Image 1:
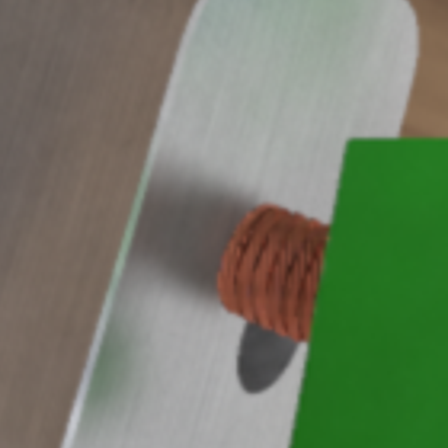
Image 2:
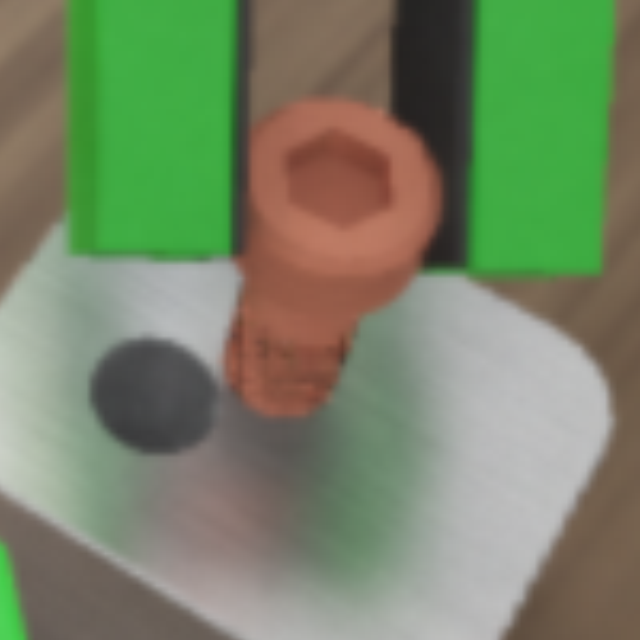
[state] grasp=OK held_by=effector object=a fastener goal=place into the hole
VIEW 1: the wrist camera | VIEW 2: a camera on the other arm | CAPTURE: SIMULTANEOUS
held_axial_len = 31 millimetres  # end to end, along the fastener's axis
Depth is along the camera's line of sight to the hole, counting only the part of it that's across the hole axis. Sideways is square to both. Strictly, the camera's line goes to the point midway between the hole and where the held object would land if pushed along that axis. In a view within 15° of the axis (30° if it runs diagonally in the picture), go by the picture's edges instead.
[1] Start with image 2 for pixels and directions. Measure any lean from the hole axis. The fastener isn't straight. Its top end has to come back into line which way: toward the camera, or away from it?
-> away
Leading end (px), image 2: (279, 367)
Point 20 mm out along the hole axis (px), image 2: (190, 277)
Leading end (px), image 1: (250, 256)
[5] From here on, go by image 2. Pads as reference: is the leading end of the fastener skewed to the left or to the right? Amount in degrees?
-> Right, 2°
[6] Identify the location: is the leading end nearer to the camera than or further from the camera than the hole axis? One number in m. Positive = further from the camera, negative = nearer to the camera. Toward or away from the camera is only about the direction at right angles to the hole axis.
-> 0.0064
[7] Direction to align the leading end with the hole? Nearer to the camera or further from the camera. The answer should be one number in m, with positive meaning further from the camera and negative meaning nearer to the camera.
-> -0.0064
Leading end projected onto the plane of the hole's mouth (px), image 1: (246, 255)
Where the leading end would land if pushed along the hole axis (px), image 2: (278, 368)
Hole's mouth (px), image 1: (274, 332)
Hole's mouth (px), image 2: (154, 395)
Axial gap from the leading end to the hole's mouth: 0.0003 m
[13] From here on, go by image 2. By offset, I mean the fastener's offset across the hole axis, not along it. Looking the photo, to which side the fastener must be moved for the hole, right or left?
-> Left
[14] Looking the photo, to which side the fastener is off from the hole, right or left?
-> Right
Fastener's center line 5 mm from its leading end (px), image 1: (297, 275)
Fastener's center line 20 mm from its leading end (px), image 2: (315, 251)
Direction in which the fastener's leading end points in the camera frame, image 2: [0.03, 0.57, 0.82]
